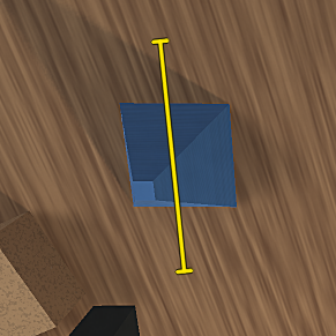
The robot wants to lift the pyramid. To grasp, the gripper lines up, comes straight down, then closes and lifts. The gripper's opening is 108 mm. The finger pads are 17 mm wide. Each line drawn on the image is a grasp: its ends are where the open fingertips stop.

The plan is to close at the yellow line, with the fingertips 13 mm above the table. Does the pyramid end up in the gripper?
Yes.
